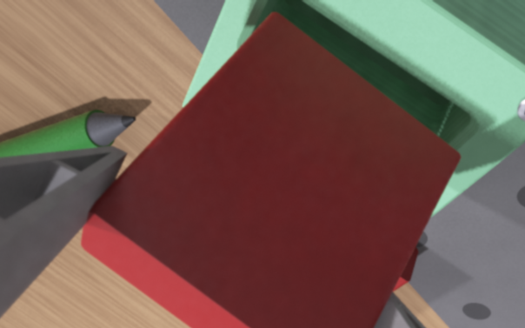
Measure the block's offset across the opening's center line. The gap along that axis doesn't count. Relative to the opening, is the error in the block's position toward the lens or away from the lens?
Away from the lens
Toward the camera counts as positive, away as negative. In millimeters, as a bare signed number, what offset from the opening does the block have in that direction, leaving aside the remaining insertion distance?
-1.7
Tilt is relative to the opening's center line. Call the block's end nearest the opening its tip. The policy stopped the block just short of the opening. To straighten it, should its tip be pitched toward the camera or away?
Its tip should be pitched away from the camera.
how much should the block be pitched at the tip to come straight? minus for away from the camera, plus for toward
-7°
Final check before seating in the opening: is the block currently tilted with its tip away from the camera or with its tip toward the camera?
It is tilted with its tip 7° toward the camera.
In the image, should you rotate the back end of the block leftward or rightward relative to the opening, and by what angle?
Rightward, 7°
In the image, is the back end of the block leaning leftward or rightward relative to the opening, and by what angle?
Leftward, 7°
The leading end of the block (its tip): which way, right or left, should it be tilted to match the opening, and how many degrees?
Left, 7°
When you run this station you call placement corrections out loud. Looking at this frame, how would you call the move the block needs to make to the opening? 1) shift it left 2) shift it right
1
